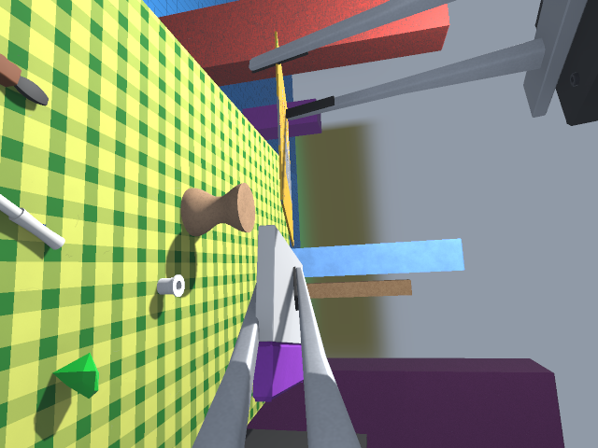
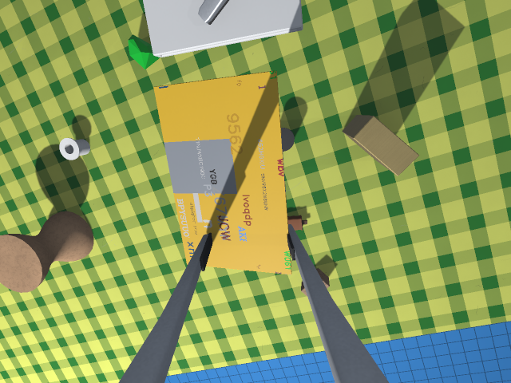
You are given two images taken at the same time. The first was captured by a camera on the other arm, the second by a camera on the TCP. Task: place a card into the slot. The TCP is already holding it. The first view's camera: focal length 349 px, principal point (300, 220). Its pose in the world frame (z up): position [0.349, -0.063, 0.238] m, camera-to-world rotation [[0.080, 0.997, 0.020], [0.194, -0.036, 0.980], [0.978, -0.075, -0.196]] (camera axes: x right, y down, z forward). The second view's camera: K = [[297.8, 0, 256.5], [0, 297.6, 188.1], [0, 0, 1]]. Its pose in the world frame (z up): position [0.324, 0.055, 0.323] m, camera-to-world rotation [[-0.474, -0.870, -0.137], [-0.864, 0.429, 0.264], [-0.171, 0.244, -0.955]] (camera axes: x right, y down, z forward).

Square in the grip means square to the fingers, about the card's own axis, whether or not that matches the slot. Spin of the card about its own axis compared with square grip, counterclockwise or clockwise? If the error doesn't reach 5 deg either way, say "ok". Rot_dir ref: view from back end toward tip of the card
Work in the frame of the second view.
Counterclockwise

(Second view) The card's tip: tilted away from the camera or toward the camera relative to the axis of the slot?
Toward

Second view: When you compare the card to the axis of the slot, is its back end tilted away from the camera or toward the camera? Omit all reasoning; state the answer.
Away

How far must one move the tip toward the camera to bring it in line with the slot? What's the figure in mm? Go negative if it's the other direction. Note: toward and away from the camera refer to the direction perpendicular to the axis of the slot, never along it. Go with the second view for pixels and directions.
2.7

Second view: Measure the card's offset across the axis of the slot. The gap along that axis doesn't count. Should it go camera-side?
Yes.

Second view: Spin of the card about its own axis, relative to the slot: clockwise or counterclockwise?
Counterclockwise

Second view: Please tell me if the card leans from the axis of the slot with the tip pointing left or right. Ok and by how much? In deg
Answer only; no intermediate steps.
1 deg right

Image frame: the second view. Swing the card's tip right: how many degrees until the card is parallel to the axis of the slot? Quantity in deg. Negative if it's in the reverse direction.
-1

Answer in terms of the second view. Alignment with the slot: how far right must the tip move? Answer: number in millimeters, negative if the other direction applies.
7.5
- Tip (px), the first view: (288, 227)
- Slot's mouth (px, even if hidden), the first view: (284, 248)
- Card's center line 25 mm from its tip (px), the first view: (286, 177)
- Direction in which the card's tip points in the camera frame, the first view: [0.05, 0.92, -0.38]
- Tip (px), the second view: (210, 79)
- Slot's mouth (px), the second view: (225, 43)
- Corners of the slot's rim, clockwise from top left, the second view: (163, 55), (293, 29), (293, 30), (164, 55)
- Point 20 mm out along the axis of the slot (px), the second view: (232, 98)
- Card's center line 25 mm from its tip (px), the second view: (219, 142)
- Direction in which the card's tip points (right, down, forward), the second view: [-0.10, -0.95, -0.29]
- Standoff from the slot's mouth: 11.7 mm
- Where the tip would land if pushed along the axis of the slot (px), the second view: (205, 47)
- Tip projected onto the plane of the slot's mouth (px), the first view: (288, 253)

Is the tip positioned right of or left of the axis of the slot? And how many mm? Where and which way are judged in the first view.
1.4 mm right
